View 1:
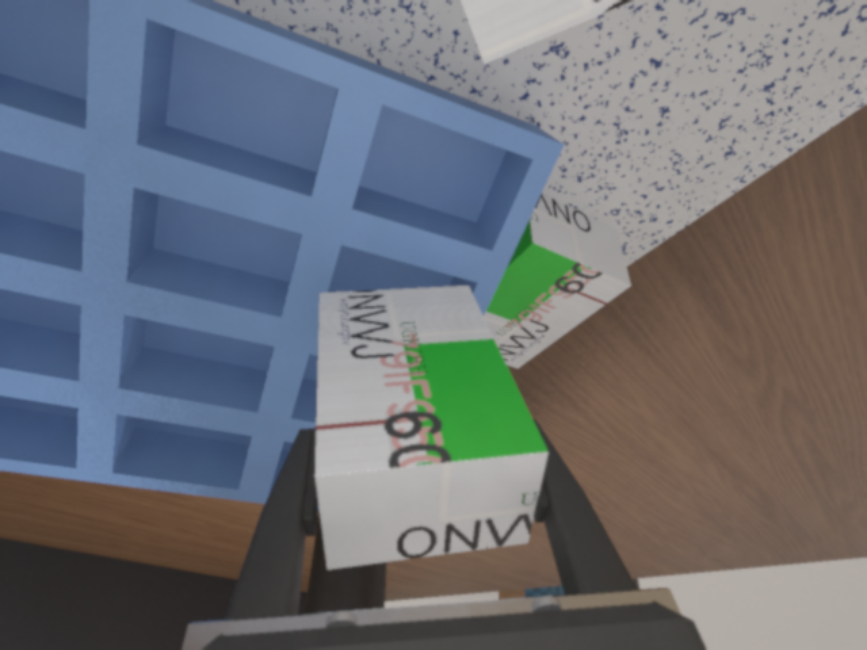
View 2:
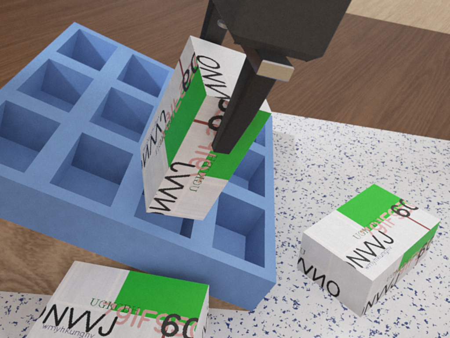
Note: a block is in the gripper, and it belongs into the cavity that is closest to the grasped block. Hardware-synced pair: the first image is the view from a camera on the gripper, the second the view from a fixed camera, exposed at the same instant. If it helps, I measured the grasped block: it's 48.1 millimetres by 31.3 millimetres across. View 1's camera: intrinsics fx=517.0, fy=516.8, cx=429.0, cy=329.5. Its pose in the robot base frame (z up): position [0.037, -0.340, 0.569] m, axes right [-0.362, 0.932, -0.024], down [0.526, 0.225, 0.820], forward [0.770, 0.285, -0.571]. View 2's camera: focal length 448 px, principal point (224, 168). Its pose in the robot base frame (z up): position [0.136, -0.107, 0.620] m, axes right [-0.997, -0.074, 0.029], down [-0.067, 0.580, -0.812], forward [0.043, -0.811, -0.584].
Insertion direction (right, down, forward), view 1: [-0.13, -0.54, 0.84]
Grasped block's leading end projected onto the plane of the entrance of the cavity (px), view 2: (163, 195)
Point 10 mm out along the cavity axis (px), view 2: (177, 185)
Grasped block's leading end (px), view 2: (170, 182)
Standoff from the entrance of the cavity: 10.2 mm
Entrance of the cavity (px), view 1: (397, 304)
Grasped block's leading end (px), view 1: (395, 329)
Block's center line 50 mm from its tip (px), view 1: (417, 434)
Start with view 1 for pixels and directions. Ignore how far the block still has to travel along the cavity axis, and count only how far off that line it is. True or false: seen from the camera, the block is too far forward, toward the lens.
False
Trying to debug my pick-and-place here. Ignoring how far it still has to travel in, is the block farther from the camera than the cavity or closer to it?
Farther
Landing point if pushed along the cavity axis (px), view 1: (393, 314)
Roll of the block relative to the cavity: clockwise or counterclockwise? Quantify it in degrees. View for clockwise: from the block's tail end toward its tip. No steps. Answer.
Counterclockwise, 18 deg
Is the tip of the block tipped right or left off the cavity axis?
Left
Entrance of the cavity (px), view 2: (170, 198)
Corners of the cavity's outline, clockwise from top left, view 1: (341, 244), (477, 282), (445, 355), (317, 325)
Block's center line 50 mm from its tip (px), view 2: (207, 113)
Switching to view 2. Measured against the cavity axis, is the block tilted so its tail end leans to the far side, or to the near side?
Near side
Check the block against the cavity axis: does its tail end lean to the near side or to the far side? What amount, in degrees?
Near side, 2 deg
